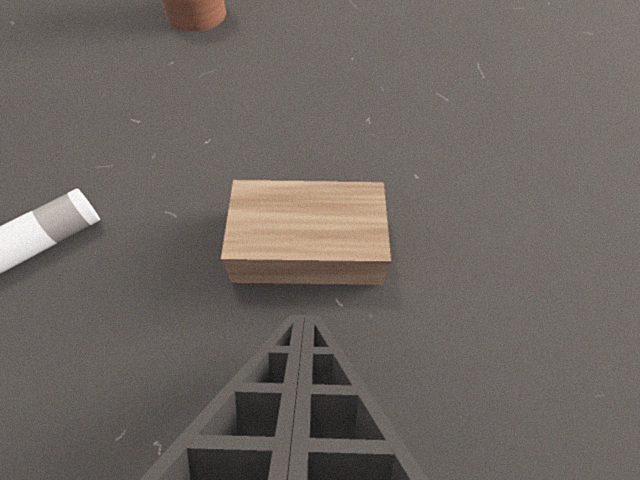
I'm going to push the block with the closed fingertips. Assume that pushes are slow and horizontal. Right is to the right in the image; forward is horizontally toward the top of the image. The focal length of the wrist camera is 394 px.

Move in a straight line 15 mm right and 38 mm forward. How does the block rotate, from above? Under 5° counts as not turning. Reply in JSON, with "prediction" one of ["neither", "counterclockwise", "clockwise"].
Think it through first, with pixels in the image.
The push goes from [304, 327] to [343, 236].
In the image, it goes mostly up.
The center of mass is at [307, 232]. Projected to the push's height, it's at [307, 226].
The push's line passes right of the center of mass.
Pushing up, right of the center of mass, turns it counterclockwise.
Answer: {"prediction": "counterclockwise"}

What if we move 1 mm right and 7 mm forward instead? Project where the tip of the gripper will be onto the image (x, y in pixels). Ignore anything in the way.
[307, 307]

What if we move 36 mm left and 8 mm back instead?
[200, 349]

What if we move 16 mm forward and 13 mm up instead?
[304, 270]
